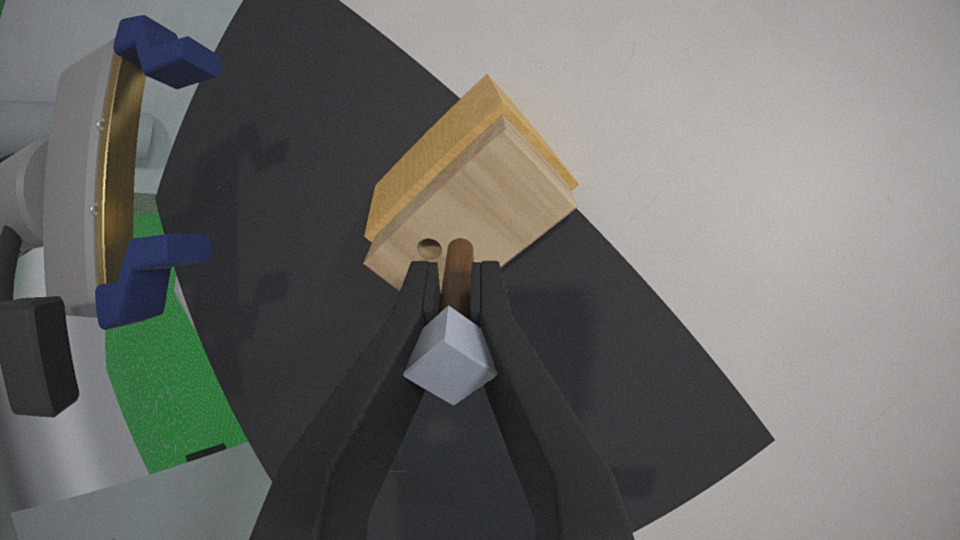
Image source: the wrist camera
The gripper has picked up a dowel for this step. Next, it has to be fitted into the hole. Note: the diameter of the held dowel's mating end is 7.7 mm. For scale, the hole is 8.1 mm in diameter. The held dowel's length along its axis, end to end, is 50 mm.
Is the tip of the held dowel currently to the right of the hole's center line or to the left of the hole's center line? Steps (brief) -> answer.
Tip at (460, 249), hole at (429, 249)
Gap along the axis ≈ 10.1 mm
Pushed straight in, it lands at (461, 232)
Its miss has a component of 29.9 px to the right
Scale that way ≈ 3.15 px/mm
Offset = 29.9 / 3.15 = 9.5 mm
So: right

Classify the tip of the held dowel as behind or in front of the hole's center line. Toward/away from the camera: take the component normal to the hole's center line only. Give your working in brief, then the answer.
Tip at (460, 249), hole at (429, 249)
Gap along the axis ≈ 10.1 mm
Pushed straight in, it lands at (461, 232)
Its miss has a component of 21.4 px toward the viewer
Scale that way ≈ 2.71 px/mm
Offset = 21.4 / 2.71 = 7.9 mm
So: in front

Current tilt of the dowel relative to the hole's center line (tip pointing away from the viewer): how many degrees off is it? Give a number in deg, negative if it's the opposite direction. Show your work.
Tip at (460, 249)
30 mm back along its center line: (454, 313)
If it were straight, that would be at (455, 317)
The difference has a component of 4.1 px toward the viewer
At about 3.28 px/mm, that's 4.1 / 3.28 = 1.2 mm
Its back end leans asin(1.2 / 30) = 2° that way, so its tip points away from the viewer
So: 2
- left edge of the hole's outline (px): (416, 248)
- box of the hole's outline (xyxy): [416, 239, 441, 260]
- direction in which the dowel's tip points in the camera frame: [0.00, -0.53, 0.85]
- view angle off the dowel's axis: 29°
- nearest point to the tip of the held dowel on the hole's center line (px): (425, 267)
